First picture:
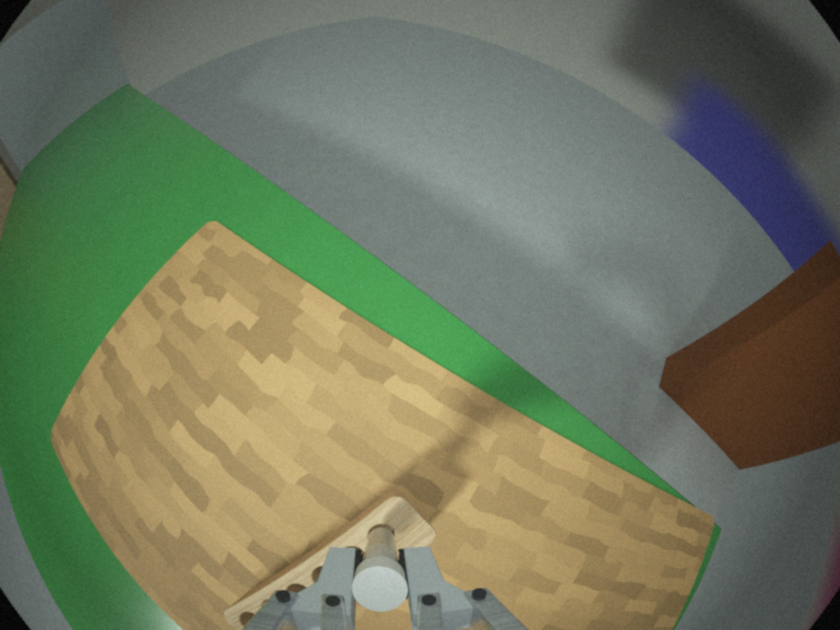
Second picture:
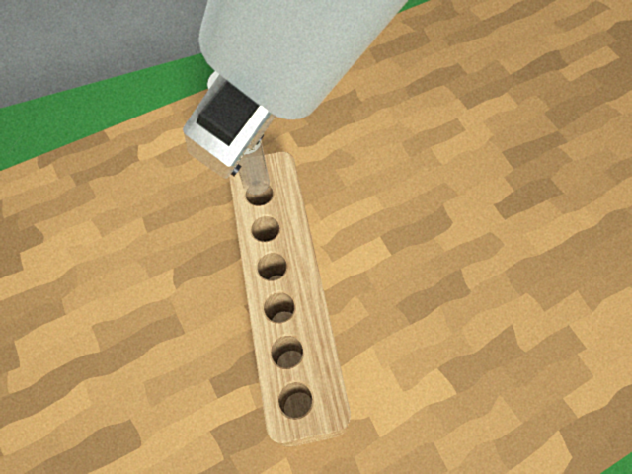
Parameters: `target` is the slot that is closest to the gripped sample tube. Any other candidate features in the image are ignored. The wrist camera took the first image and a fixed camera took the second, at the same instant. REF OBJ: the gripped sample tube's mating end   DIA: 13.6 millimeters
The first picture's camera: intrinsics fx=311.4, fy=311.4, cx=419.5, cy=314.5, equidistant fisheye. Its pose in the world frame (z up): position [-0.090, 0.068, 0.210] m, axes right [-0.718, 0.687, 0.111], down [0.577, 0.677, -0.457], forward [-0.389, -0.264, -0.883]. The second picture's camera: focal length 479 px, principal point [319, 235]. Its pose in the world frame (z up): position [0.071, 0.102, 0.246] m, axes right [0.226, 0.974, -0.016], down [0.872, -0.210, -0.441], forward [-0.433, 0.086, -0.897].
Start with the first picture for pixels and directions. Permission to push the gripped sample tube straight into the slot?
Yes. It's lined up and straight, so slide it straight in.
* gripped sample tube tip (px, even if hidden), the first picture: [381, 539]
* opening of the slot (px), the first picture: [381, 536]
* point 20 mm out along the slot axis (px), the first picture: [381, 545]
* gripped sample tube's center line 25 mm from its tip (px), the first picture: [381, 552]
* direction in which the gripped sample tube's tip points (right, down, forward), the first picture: [-0.11, 0.46, 0.88]
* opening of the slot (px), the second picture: [259, 193]
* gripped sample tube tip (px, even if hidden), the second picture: [256, 183]
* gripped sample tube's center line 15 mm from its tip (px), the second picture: [251, 166]
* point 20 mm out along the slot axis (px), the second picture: [253, 171]
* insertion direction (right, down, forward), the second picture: [0.02, 0.44, 0.90]
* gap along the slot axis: 9 mm
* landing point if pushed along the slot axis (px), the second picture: [258, 193]
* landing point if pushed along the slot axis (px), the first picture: [381, 535]
